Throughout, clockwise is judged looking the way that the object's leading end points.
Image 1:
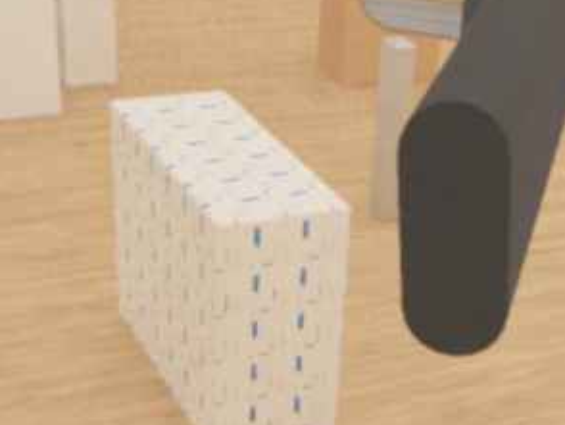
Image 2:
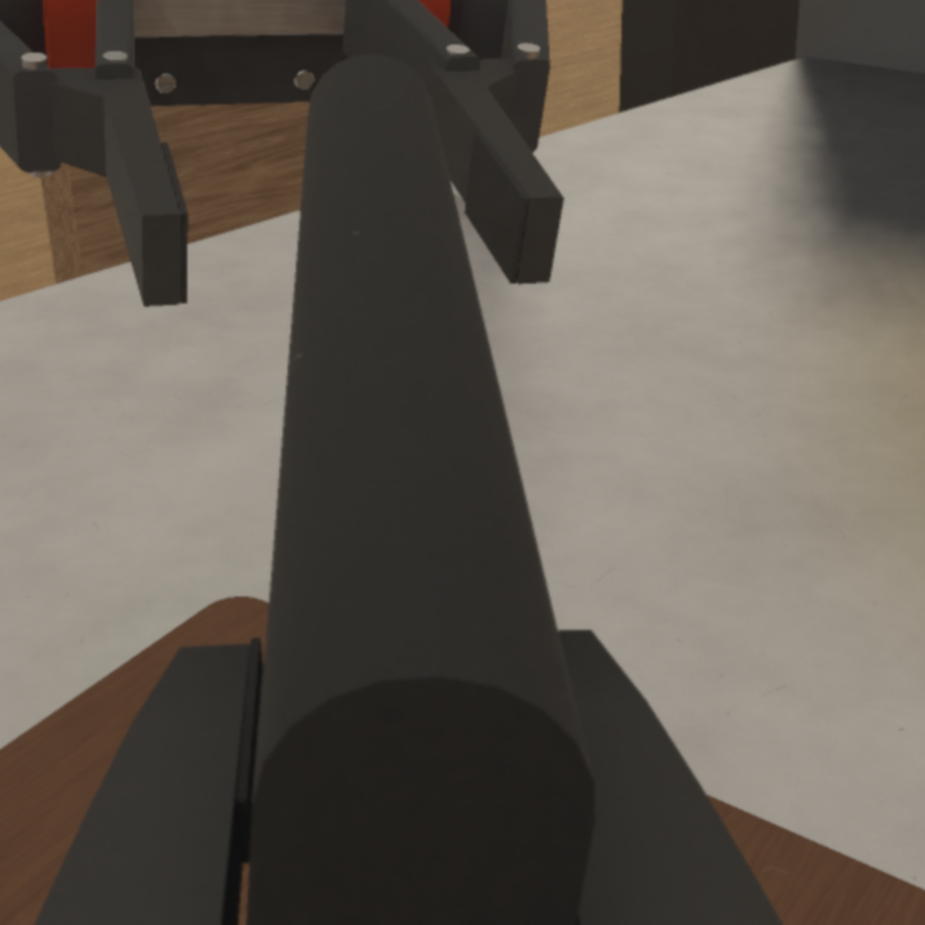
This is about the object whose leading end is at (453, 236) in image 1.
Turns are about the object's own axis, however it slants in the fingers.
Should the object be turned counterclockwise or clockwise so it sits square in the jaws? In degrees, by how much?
7° counterclockwise
